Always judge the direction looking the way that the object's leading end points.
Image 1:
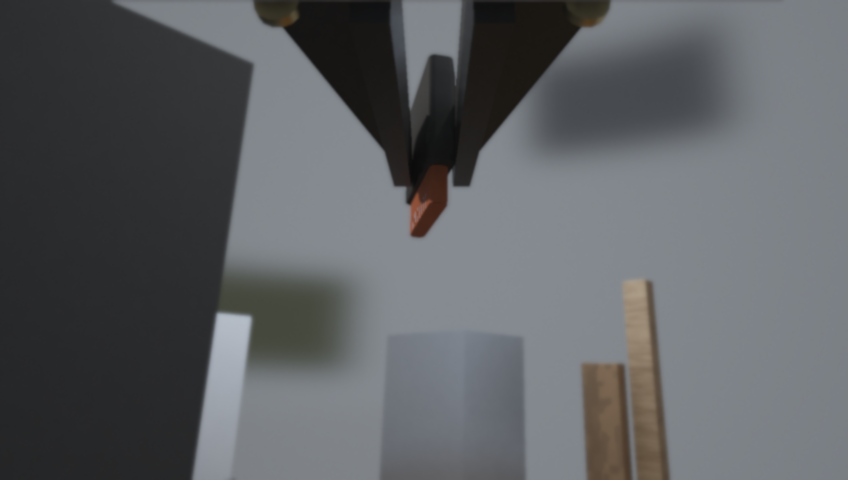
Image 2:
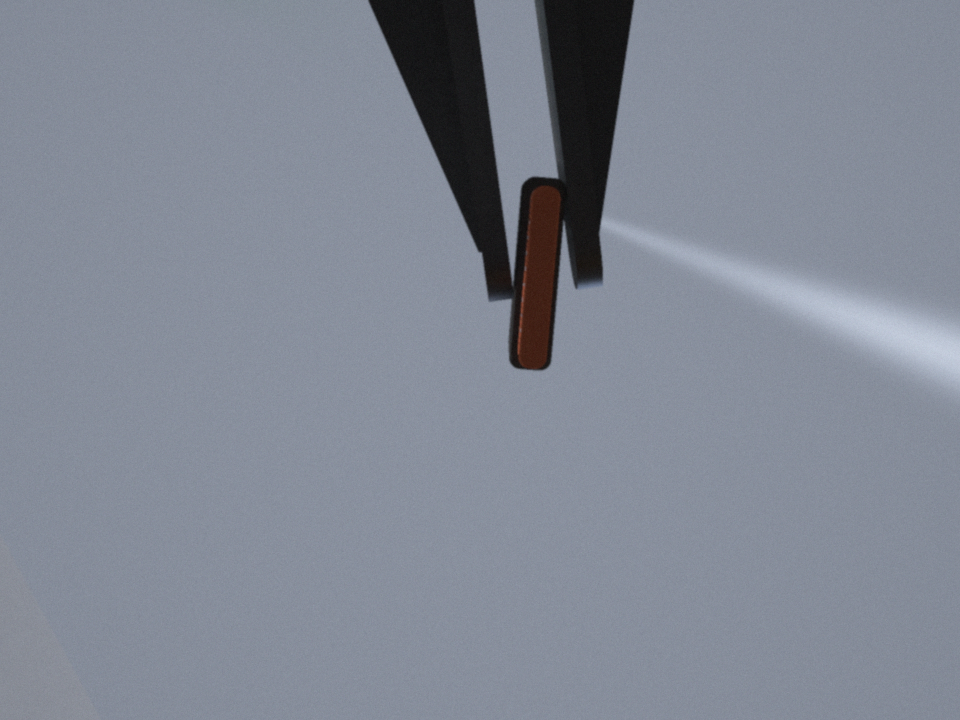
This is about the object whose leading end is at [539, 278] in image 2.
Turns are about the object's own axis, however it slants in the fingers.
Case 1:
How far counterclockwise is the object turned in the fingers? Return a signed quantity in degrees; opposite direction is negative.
12

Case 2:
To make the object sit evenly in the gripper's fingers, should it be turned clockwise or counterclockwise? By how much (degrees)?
clockwise, 12°
